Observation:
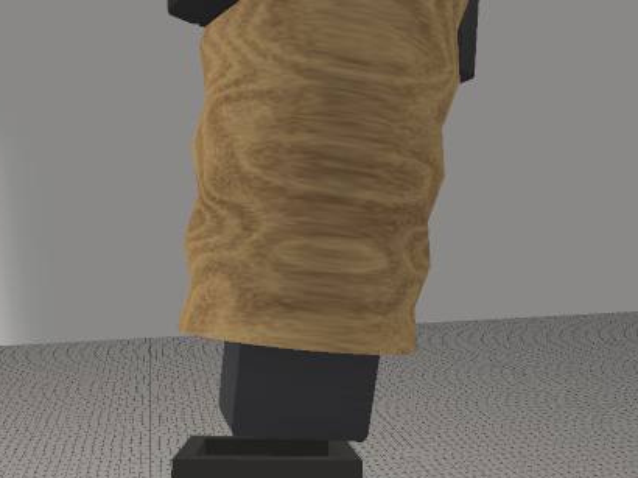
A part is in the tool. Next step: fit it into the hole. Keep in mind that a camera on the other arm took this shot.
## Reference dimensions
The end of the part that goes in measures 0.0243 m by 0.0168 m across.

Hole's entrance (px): (266, 446)
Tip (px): (288, 426)
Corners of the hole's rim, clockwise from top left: (205, 438), (328, 438), (339, 456), (194, 455)
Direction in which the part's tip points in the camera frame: [-0.10, 0.98, 0.18]
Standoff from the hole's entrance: 3.9 mm
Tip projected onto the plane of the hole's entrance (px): (288, 447)
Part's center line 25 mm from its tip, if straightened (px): (289, 290)

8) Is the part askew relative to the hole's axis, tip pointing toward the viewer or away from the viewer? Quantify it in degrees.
7 degrees away

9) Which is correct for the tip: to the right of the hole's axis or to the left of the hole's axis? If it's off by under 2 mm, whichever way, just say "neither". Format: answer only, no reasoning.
Right

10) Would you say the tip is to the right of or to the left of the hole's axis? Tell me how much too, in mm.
4.0 mm right

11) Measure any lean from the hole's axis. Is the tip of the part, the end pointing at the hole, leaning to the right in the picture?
No

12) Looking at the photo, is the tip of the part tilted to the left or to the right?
To the left.

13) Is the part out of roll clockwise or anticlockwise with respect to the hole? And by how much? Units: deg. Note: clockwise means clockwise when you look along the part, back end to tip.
13 degrees anticlockwise

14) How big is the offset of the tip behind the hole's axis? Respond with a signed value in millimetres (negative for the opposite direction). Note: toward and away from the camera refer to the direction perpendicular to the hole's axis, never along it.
-0.4

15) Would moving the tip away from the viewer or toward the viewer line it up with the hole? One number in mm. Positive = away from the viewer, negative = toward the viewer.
0.4
